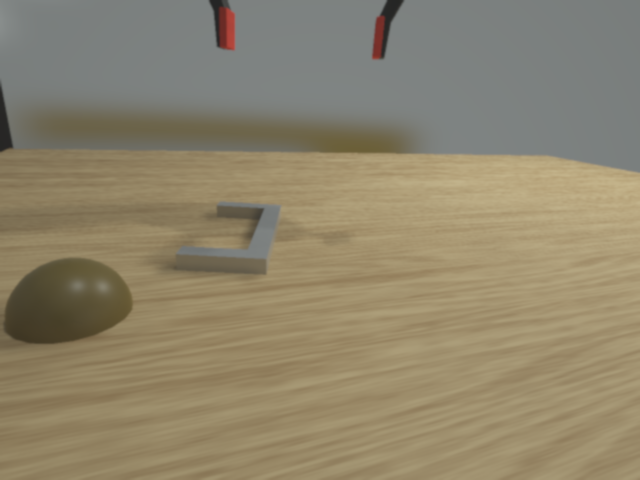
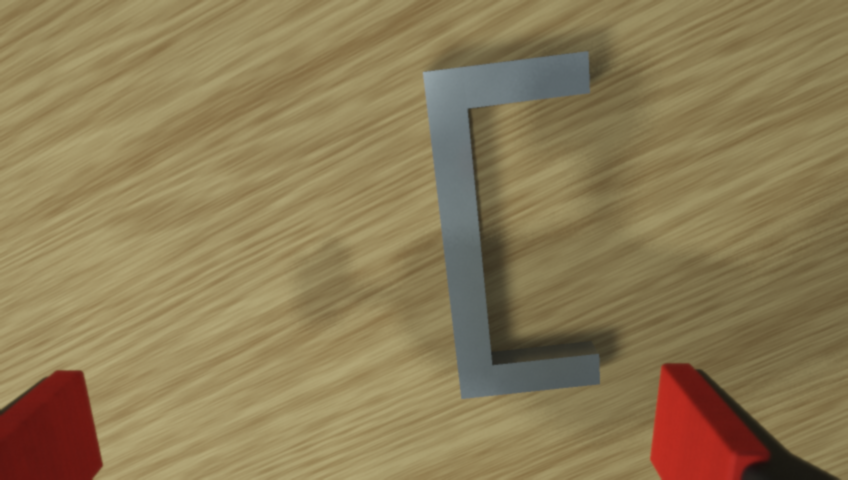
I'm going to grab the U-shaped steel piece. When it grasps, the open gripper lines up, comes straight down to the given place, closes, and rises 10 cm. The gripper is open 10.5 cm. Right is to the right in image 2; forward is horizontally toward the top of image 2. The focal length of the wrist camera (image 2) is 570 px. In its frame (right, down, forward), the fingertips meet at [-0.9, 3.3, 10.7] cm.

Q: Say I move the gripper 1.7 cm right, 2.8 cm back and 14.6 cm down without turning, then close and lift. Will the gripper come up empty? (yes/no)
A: no
